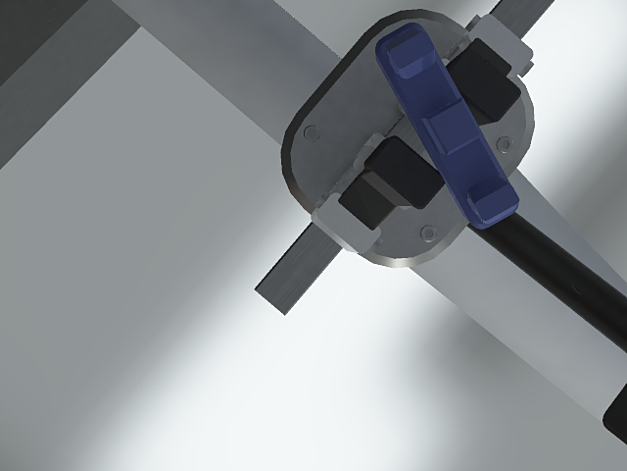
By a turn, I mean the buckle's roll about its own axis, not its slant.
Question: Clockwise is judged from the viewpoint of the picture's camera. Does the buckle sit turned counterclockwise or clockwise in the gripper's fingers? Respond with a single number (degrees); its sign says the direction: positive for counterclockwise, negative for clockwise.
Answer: -20.0

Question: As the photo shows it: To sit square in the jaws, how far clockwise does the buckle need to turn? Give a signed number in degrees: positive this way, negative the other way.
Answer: -20.0

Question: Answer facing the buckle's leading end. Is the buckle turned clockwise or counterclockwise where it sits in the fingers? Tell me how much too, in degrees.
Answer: Clockwise, 20.0 degrees
